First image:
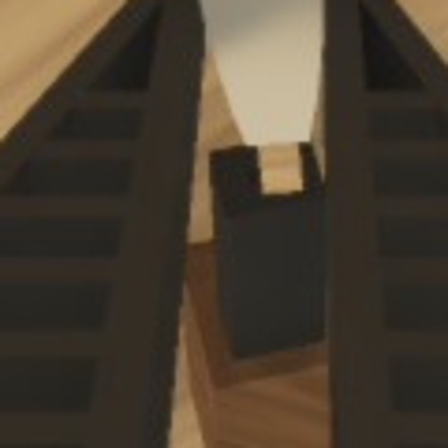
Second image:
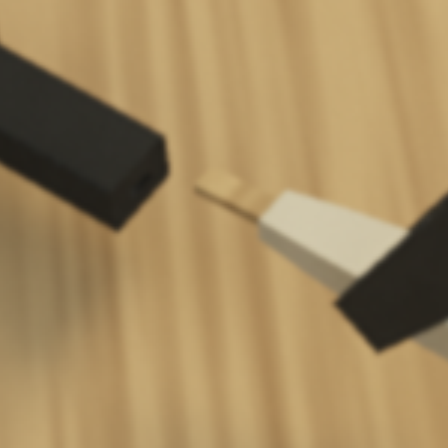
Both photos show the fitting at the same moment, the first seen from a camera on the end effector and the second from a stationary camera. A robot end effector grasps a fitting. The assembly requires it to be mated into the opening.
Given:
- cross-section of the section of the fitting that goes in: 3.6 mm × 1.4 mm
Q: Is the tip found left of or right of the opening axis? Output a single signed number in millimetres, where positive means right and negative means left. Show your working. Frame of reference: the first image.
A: Tip at (282, 185), opening at (267, 174)
Gap along the axis ≈ 9.4 mm
Pushed straight in, it lands at (283, 240)
Its miss has a component of 14.8 px right
Scale that way ≈ 10.41 px/mm
Offset = 14.8 / 10.41 = 1.4 mm
So: 1.4

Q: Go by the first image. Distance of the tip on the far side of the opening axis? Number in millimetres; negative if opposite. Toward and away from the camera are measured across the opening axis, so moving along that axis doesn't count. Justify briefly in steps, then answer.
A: The first image: tip at (282, 185), opening at (267, 174)
The second image: tip at (203, 179), opening at (141, 184)
Let g be the gap along the axis, d the offset away from the first image's camera, and s the offset to the right in the first image
s ≈ 1.4 mm
In the first image it looks -1.1 mm out along the axis: 0.56 g + 0.83 d - 0.01 s = -1.1
In the second image it looks 5.7 mm out along the axis: 0.91 g + 0.32 d - 0.27 s = 5.7
Solving: g = 9.4 mm, d = -7.6 mm
So: -7.6

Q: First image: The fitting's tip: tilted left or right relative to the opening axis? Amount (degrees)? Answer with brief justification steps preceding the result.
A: Tip at (282, 185)
20 mm back along its center line: (269, 56)
If it were straight, that would be at (280, 54)
The difference has a component of 11.7 px left
At about 11.94 px/mm, that's 11.7 / 11.94 = 1.0 mm
Its rear end leans asin(1.0 / 20) = 3° that way, so its tip points right
So: Right, 3°

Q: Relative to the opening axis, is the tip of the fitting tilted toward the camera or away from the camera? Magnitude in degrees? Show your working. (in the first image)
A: Tip at (282, 185)
20 mm back along its center line: (269, 56)
If it were straight, that would be at (280, 54)
The difference has a component of 2.0 px toward the camera
At about 9.54 px/mm, that's 2.0 / 9.54 = 0.2 mm
Its rear end leans asin(0.2 / 20) = 1° that way, so its tip points away from the camera
So: Away, 1°

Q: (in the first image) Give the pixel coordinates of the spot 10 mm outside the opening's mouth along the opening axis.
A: (265, 114)

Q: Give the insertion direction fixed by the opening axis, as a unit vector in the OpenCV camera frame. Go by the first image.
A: [0.00, 0.61, 0.79]

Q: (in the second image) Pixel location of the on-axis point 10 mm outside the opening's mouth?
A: (211, 224)

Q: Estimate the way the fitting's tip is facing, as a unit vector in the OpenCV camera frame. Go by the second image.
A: [-0.85, -0.39, 0.34]

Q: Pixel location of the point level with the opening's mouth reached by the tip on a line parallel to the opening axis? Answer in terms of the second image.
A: (136, 142)
